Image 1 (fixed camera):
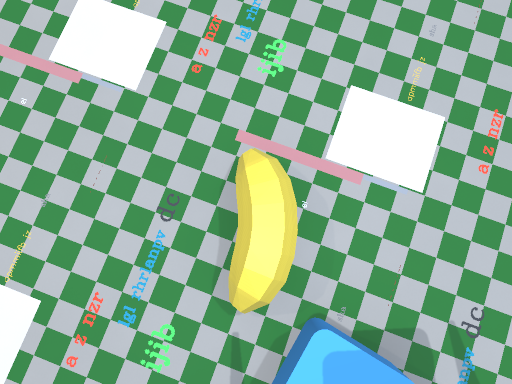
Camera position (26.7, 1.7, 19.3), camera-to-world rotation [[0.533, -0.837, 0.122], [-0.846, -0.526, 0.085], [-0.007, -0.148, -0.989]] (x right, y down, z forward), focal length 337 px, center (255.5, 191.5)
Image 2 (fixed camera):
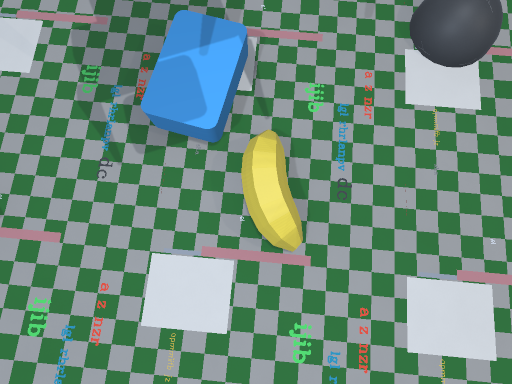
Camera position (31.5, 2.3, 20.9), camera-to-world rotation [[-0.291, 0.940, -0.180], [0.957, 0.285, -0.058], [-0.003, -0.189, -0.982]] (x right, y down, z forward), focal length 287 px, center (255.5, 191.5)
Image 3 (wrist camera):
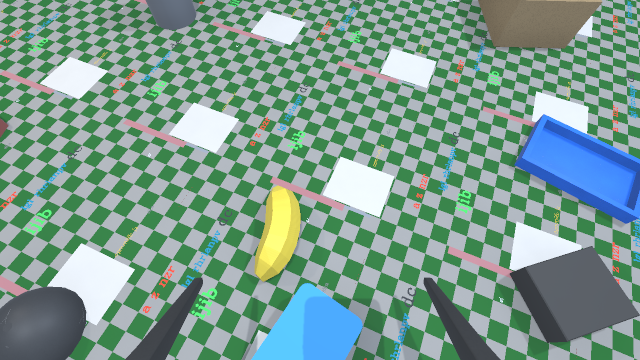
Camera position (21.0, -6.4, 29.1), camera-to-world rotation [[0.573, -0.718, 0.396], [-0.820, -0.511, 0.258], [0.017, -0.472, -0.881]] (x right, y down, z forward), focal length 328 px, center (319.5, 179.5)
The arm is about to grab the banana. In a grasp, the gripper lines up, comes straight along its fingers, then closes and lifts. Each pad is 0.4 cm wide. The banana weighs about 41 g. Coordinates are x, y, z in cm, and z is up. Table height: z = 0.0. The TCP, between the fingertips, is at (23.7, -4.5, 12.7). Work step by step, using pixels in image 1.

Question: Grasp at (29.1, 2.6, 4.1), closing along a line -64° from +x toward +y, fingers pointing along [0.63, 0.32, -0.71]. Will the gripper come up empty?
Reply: Open fingertips: (154, 175) and (389, 198)
Their height above the table: 4.1 cm
Way in: clear.
Between the pads: nothing. They close 1.7 cm to the side of it.
Answer: Yes.
